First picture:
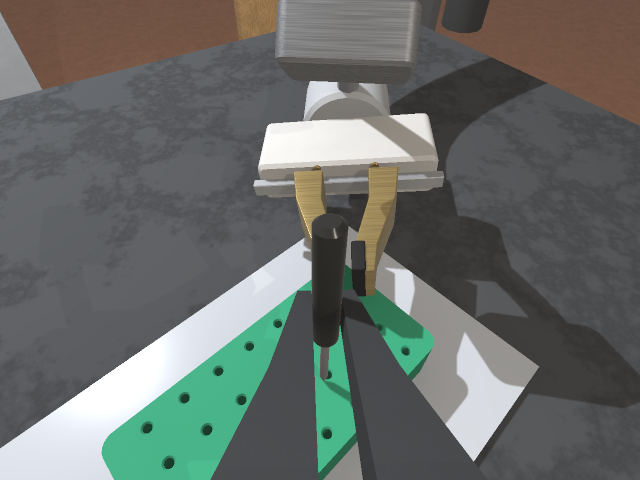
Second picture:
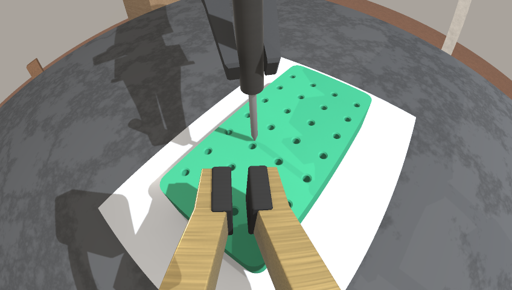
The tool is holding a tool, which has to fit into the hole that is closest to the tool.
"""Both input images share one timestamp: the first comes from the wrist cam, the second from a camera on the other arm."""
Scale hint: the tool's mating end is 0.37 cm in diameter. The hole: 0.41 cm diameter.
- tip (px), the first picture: (323, 380)
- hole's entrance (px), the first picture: (327, 374)
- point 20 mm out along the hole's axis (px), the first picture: (329, 355)
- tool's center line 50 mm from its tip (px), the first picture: (326, 321)
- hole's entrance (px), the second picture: (252, 145)
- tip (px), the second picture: (254, 140)
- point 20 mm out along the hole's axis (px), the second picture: (249, 120)
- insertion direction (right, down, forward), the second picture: [0.04, 0.62, 0.78]
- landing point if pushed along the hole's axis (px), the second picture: (254, 140)
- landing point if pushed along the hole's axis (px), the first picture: (323, 380)
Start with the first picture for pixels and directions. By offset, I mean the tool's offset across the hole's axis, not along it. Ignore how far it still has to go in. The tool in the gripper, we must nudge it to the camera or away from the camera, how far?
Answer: Away from the camera, 3.3 mm.
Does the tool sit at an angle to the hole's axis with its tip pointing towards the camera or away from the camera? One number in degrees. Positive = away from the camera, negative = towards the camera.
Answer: -3
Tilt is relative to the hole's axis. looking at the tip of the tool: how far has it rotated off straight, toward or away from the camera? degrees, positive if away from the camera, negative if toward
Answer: -3°
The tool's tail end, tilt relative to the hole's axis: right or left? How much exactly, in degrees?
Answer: left, 1 deg
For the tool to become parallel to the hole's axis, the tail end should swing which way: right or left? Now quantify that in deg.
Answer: right, 1 deg
